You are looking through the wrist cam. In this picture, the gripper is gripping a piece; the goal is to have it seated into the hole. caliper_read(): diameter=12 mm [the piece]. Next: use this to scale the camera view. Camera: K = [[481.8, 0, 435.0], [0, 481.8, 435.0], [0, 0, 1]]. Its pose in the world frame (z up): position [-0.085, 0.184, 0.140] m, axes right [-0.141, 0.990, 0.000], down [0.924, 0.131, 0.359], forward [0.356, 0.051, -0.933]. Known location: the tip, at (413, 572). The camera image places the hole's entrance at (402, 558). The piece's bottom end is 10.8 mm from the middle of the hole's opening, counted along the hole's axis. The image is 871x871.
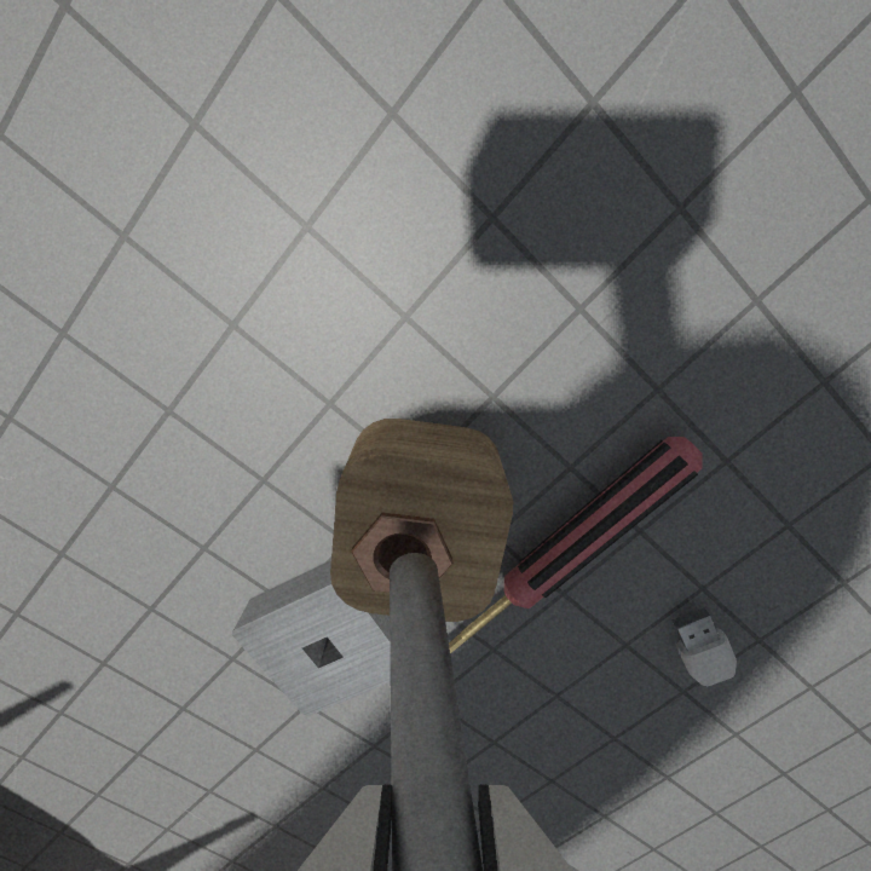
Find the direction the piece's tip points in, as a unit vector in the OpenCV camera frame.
[-0.09, -0.40, 0.91]
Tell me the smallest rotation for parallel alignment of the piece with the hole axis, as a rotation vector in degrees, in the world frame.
[6, -2, 0]
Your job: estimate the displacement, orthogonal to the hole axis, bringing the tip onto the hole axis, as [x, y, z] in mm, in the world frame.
[3.9, -3.0, 0.0]
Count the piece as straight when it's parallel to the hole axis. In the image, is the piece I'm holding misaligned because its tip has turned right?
No
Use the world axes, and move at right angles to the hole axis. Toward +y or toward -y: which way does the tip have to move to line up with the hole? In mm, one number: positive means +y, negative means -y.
-3
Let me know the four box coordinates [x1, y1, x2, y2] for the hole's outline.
[377, 536, 427, 578]
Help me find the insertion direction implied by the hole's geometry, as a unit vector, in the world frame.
[0.00, 0.00, -1.00]
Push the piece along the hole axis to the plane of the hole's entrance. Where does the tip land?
(415, 547)
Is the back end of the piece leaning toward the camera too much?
No
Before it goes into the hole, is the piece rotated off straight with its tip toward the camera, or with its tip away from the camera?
It's rotated with its tip toward the camera.
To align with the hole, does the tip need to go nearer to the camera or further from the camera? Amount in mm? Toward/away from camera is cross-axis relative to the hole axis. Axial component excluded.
Further, 4 mm
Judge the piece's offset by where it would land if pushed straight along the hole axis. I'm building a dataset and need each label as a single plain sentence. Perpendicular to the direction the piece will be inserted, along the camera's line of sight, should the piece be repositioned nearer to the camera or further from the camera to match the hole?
It should be repositioned further from the camera.
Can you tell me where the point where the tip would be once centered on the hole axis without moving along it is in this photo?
(399, 584)
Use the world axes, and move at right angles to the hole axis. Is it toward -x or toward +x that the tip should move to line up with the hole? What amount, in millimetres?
+x, 4 mm
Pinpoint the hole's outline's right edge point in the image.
(427, 560)
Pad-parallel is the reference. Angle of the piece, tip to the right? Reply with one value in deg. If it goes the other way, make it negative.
-5
